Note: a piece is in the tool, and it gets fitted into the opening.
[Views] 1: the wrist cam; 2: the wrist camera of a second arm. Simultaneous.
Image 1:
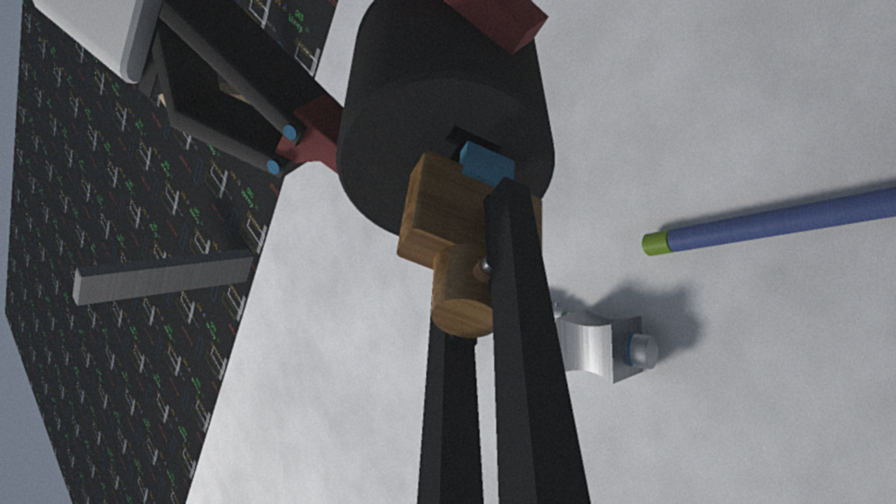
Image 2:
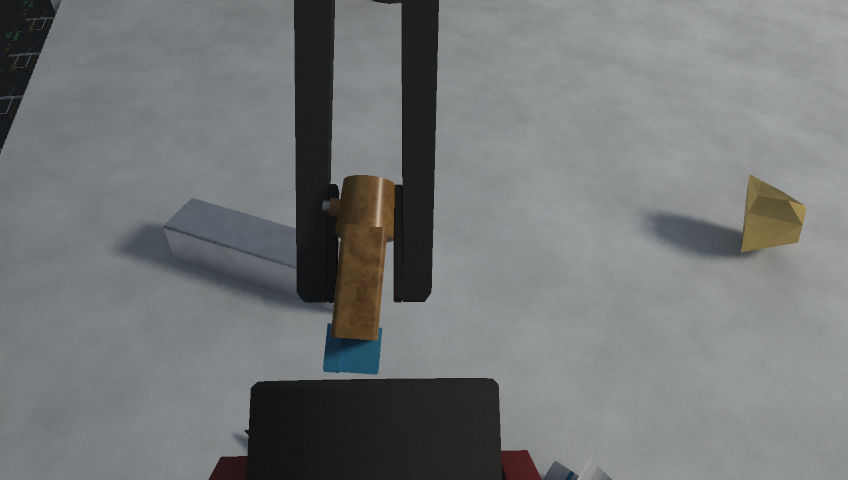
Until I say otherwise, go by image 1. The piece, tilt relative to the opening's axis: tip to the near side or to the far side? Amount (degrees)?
near side, 2 deg

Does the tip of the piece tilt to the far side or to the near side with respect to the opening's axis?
near side

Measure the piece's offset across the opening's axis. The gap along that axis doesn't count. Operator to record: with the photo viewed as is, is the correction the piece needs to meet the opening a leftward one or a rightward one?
Leftward

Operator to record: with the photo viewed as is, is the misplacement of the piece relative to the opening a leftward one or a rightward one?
Rightward

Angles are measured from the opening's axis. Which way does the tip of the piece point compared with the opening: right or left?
Right

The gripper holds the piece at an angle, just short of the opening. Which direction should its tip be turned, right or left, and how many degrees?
Left, 6 degrees

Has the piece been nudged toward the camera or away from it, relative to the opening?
Away from it

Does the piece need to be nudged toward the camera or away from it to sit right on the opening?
Toward it

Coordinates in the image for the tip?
(479, 167)

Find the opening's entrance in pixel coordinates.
(465, 156)

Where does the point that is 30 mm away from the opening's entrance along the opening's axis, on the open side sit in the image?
(468, 241)

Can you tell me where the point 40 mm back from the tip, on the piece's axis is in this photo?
(467, 293)

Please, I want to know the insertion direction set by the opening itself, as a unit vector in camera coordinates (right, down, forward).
[0.00, -0.71, 0.70]

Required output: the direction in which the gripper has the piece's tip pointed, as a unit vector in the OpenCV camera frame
[0.09, -0.74, 0.66]

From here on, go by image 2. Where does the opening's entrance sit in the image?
(350, 380)

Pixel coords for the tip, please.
(351, 372)

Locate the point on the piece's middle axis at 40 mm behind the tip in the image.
(366, 208)

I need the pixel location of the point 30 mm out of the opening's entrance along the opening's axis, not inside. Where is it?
(351, 253)

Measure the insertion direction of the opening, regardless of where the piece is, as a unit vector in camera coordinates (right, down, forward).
[0.01, 0.98, -0.22]

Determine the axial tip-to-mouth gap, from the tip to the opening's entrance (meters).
0.0018 m

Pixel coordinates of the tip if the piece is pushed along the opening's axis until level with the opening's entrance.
(350, 379)

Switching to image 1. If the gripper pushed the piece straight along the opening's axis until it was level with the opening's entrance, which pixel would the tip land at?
(478, 162)

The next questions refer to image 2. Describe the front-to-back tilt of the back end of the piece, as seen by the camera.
Leaning toward the camera

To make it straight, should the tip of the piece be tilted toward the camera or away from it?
The tip should be tilted 4° toward the camera.
